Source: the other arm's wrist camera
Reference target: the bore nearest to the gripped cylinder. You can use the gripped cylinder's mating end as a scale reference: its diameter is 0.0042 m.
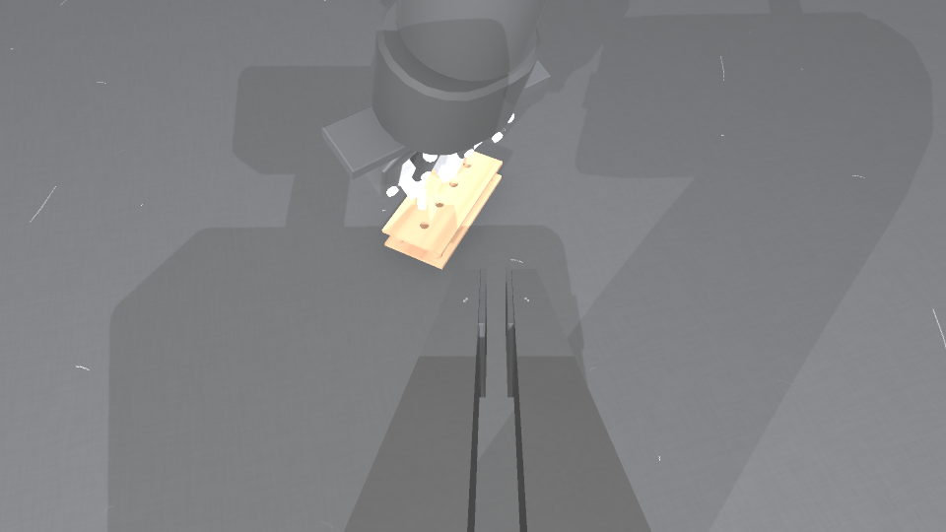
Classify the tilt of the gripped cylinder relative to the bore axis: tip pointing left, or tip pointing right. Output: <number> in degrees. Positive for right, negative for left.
-4

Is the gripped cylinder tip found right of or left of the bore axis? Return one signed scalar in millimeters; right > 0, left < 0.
-0.2
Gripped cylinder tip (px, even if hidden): [422, 207]
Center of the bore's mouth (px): [424, 225]
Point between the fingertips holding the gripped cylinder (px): [423, 175]
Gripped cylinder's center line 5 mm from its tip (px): [422, 199]
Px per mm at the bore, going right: 2.1
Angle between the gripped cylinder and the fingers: 18°
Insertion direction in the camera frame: [-0.01, 0.58, 0.81]
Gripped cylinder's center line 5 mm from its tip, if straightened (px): [421, 200]
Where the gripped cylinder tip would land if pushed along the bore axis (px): [424, 224]
